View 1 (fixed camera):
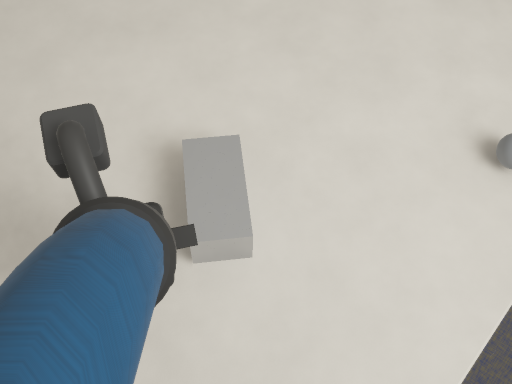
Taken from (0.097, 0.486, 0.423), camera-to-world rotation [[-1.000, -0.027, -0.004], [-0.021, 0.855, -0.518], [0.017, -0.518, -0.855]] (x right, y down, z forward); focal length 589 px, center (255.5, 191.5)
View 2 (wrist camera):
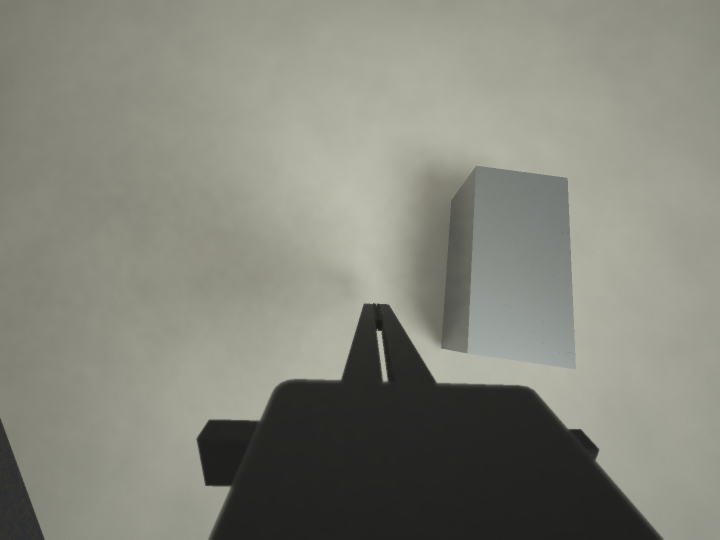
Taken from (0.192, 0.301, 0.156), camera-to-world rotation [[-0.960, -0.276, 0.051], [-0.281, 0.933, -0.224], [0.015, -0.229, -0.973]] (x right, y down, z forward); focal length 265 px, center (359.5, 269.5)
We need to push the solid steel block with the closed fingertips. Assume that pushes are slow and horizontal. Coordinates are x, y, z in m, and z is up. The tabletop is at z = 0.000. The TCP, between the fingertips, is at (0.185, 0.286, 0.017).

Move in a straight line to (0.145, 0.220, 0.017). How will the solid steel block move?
It slides, and turns clockwise by about 20° (seen from above).
